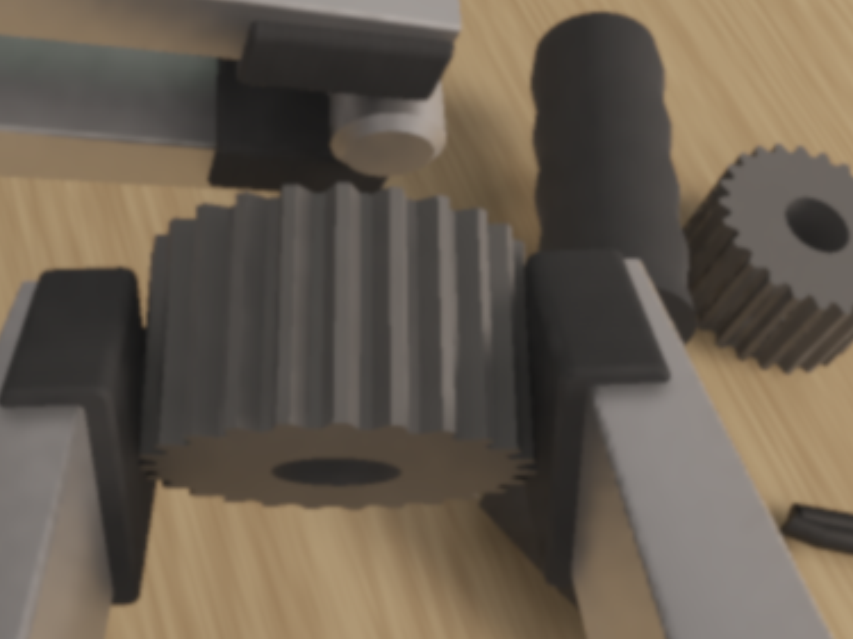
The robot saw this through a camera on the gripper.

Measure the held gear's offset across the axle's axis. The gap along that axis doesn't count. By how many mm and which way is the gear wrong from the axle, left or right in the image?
5.6 mm left
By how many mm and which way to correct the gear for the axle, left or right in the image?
5.6 mm right
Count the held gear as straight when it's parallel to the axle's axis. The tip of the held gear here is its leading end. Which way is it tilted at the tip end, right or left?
right
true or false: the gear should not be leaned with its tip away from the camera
false
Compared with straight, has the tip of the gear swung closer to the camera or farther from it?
closer
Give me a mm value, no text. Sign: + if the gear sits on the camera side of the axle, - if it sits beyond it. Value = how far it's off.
-2.3
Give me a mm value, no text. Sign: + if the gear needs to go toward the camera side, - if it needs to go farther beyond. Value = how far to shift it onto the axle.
2.3
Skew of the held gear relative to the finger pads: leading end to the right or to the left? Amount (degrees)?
right, 3 degrees
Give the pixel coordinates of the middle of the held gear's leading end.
(338, 261)
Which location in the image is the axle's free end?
(389, 154)
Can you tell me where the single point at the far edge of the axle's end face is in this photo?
(389, 175)
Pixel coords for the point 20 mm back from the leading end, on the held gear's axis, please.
(336, 462)
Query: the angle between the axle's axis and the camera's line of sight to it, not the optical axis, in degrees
60 degrees
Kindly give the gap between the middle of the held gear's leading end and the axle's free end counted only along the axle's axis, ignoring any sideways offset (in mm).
10.7 mm
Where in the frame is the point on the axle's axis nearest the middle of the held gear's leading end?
(394, 248)
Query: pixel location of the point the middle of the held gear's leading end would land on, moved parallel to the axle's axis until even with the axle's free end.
(335, 167)
